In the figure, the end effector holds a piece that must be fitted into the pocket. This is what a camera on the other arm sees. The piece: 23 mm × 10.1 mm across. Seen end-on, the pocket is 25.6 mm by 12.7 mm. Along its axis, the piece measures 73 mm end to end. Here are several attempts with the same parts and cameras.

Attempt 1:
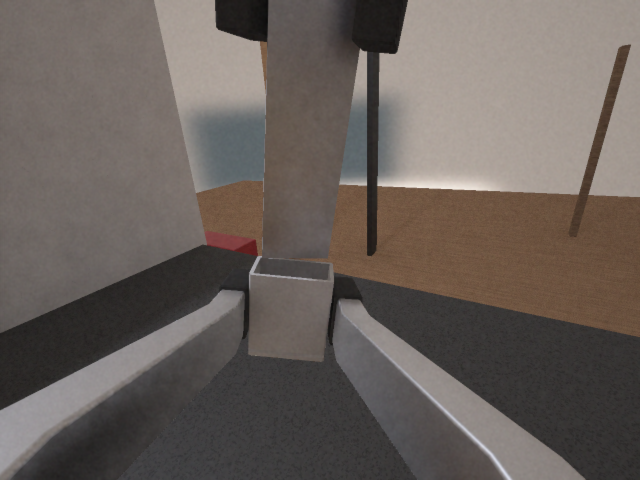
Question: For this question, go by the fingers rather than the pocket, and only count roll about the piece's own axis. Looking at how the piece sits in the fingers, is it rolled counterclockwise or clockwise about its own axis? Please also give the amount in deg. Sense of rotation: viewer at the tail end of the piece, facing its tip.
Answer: 24.1° counterclockwise
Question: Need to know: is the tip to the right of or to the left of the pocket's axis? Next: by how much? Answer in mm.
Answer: 0.2 mm left
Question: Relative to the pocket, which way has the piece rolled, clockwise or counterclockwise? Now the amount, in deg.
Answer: 10.8° counterclockwise
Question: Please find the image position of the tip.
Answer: (294, 251)
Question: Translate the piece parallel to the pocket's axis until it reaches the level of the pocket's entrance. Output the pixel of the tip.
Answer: (293, 261)

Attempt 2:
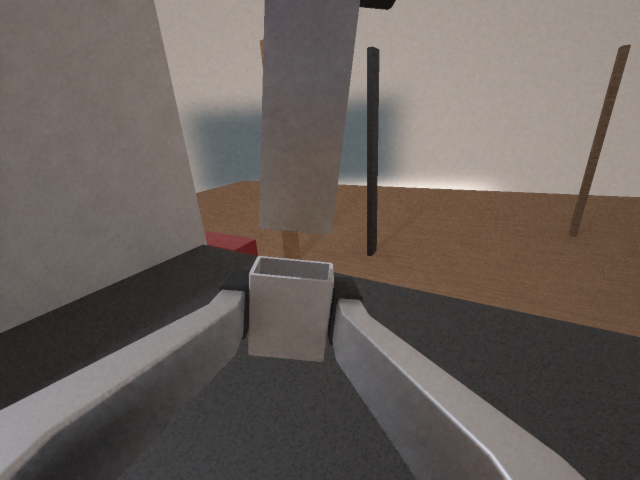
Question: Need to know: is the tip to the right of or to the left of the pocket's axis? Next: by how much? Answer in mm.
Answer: 0.0 mm
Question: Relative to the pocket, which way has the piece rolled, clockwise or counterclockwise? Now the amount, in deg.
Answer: 0.0°
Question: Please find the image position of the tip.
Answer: (296, 226)
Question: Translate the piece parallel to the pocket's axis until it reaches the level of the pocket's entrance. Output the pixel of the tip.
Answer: (293, 268)

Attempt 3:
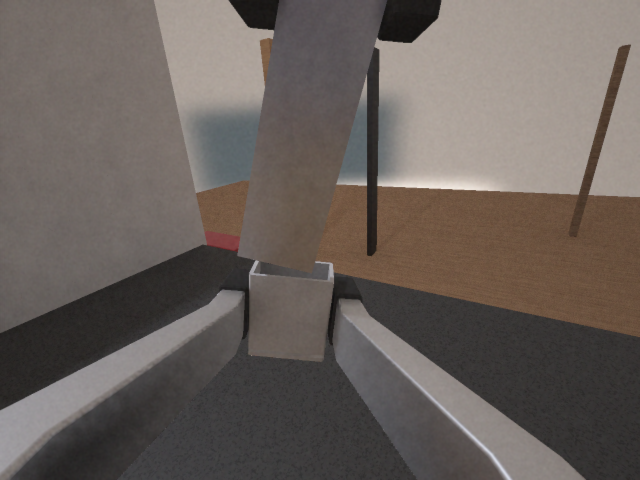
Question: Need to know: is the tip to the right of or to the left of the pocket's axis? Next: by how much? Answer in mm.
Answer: 5.6 mm left
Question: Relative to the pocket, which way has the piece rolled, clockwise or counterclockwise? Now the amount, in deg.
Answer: 0.0°
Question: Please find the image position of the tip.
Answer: (277, 258)
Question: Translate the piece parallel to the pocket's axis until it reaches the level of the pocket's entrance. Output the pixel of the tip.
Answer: (276, 277)

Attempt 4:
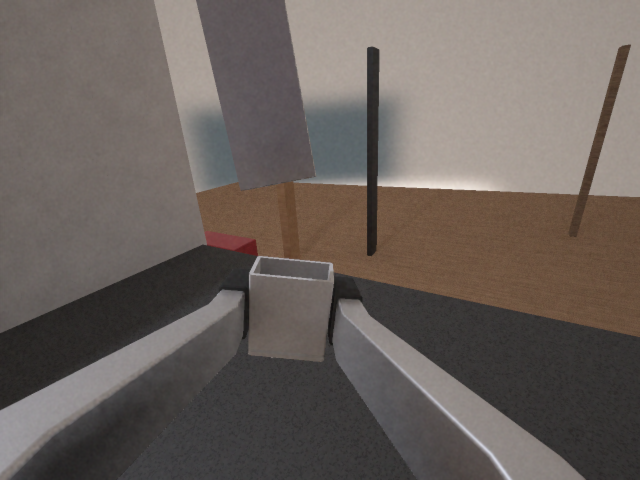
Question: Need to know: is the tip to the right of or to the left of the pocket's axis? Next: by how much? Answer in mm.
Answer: 6.1 mm left
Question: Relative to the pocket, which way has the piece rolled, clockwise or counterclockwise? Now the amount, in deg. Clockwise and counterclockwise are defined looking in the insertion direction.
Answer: 0.0°
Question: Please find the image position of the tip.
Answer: (280, 183)
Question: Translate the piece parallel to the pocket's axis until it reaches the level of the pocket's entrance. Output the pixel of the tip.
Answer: (276, 266)

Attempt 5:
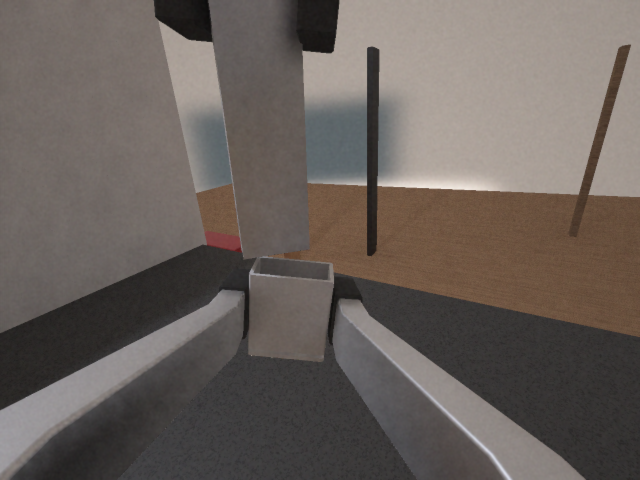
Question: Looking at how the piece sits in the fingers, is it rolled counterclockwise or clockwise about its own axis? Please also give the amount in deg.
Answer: 19.3° counterclockwise
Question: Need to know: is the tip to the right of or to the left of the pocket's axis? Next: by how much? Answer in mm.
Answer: 6.9 mm left
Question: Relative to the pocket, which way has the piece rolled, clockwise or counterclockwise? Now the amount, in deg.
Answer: 19.2° counterclockwise
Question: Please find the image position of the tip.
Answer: (275, 248)
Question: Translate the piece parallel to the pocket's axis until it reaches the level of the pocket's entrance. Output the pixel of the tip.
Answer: (274, 260)

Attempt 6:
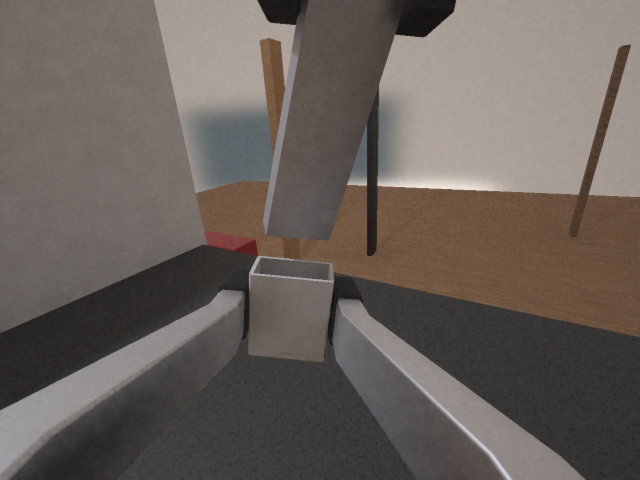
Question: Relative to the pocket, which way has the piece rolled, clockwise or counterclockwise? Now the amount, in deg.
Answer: 17.5° counterclockwise
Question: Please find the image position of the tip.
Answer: (296, 230)
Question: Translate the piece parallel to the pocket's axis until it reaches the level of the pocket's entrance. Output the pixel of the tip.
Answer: (293, 258)

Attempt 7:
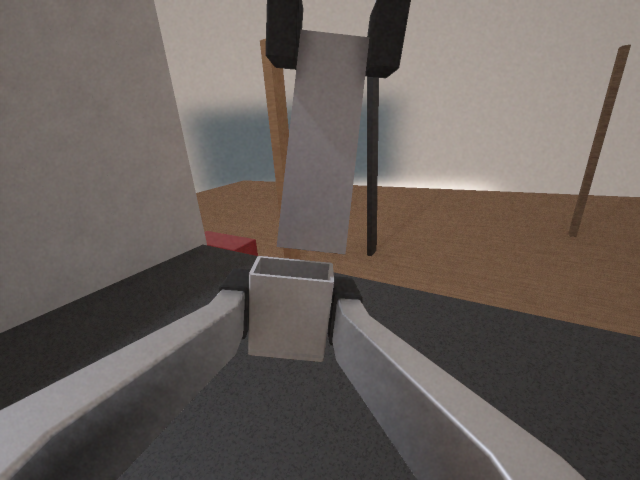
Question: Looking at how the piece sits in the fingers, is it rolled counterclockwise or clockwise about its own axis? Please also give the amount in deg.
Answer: 0.2° counterclockwise
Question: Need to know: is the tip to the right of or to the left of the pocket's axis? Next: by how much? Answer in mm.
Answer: 5.5 mm right
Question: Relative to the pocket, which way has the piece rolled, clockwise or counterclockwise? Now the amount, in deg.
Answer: 0.0°
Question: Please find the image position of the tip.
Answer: (310, 250)
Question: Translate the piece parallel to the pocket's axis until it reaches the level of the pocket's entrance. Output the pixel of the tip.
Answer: (309, 267)

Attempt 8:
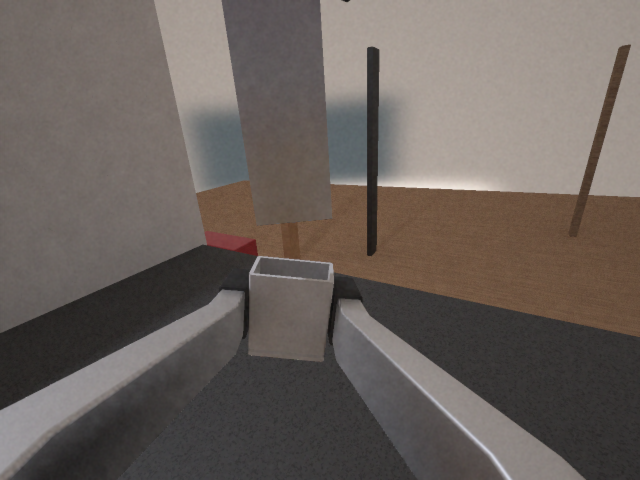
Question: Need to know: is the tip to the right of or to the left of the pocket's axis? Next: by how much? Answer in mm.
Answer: 0.9 mm left
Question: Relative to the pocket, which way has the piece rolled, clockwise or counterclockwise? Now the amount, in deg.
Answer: 5.2° counterclockwise
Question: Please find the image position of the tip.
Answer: (294, 217)
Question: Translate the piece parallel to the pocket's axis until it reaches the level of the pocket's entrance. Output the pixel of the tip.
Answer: (290, 271)
